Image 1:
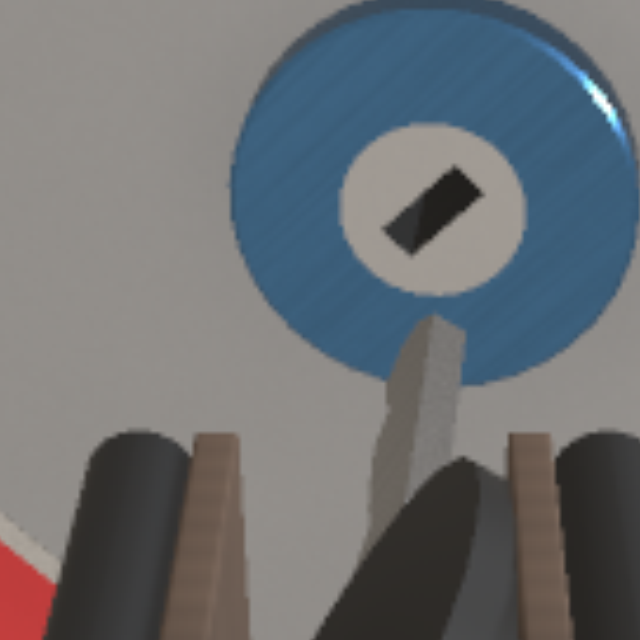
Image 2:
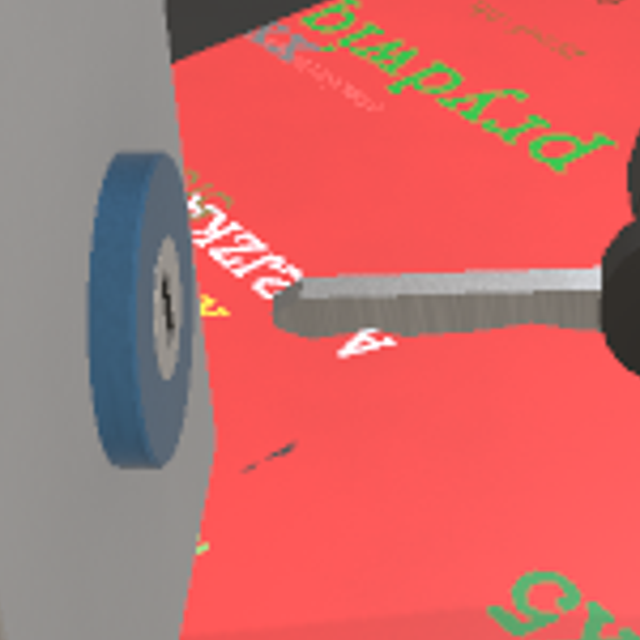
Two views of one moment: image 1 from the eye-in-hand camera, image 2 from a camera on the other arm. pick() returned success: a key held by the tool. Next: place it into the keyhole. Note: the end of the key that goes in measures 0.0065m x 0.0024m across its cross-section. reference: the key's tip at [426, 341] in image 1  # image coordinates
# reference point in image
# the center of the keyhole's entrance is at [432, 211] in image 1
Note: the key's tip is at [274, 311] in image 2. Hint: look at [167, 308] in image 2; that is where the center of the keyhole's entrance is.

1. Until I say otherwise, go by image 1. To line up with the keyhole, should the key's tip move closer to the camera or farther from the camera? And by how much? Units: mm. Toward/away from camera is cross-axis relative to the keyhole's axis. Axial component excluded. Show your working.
Image 1: leading end at [426, 341], keyhole at [432, 211]
Image 2: leading end at [274, 311], keyhole at [167, 308]
Let g be the gap along the axis, d the offset away from image 1's camera, and s the offset to the right in image 1
s ≈ 1.3 mm
In image 1 it looks 8.3 mm out along the axis: 0.43 g + 0.9 d - 0.01 s = 8.3
In image 2 it looks 9.6 mm out along the axis: 0.98 g + 0.18 d + 0.05 s = 9.6
Solving: g = 8.8 mm, d = 5.0 mm
Answer: Closer, 5.0 mm
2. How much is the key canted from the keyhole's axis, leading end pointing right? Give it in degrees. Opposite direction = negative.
-1
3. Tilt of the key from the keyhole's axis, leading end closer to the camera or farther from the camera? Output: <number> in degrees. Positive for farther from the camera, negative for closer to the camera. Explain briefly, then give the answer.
Leading end at [426, 341]
30 mm back along its center line: [388, 586]
If it were straight, that would be at [375, 614]
The difference has a component of 28.8 px closer to the camera
At about 15.36 px/mm, that's 28.8 / 15.36 = 1.9 mm
Its back end leans asin(1.9 / 30) = 4° that way, so its leading end points farther from the camera
Answer: 4
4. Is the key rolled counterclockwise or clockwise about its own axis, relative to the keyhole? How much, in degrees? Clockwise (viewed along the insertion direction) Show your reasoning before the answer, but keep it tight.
Across its leading end, its midline runs from [410, 332] to [442, 350]
Matched to the keyhole, that would run from [413, 329] to [439, 354]
So it's rolled about 15° counterclockwise
Answer: Counterclockwise, 15°
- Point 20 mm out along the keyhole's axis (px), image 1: [402, 355]
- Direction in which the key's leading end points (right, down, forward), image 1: [0.07, -0.51, 0.86]
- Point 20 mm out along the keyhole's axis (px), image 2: [395, 308]
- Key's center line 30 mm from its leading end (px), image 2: [611, 301]
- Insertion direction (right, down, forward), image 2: [-0.99, 0.01, 0.11]
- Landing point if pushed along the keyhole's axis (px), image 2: [178, 311]
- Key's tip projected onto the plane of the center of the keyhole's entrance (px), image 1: [437, 280]
